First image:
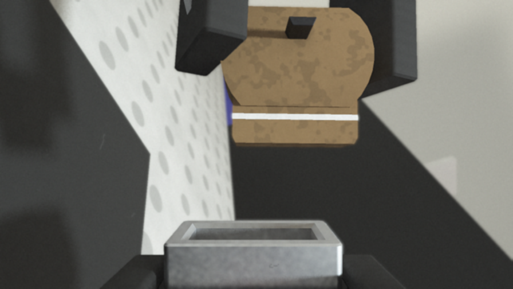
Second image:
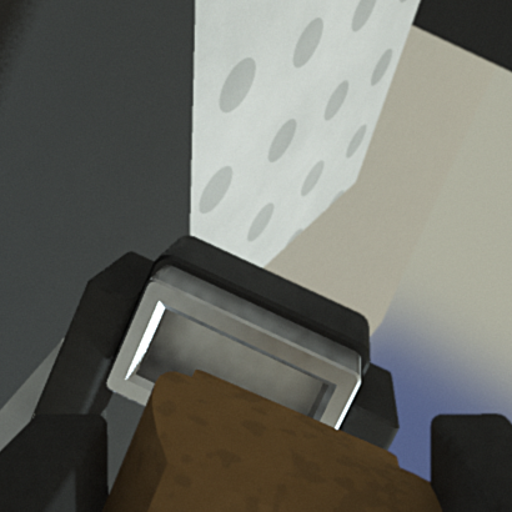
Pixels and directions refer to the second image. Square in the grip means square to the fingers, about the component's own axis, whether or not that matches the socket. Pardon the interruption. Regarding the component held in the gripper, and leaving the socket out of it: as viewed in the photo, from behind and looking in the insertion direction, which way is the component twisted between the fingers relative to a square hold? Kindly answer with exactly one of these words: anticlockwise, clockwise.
clockwise
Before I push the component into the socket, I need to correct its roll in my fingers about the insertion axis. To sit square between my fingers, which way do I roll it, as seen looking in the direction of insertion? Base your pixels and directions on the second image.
Counterclockwise
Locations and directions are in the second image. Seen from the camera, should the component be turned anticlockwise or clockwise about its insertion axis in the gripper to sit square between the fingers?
Anticlockwise
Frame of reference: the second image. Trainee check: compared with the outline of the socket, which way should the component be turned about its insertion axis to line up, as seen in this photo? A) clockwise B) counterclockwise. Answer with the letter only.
A
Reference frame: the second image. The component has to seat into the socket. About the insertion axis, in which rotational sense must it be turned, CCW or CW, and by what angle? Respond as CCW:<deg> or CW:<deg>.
CW:2
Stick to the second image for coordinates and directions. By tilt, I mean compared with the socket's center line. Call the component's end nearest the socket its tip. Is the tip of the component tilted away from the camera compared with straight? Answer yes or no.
yes
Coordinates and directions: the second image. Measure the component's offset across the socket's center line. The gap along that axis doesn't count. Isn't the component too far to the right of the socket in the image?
Yes
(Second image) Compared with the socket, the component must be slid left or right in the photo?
Left
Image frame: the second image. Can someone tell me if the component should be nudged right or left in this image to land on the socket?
It should be nudged left.
